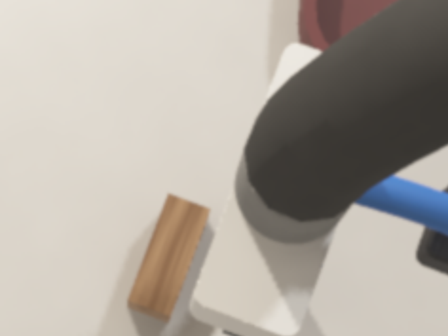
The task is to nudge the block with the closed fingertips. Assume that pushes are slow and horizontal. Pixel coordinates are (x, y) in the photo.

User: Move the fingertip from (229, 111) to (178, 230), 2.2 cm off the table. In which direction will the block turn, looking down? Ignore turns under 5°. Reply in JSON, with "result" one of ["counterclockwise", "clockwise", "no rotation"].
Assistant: {"result": "no rotation"}
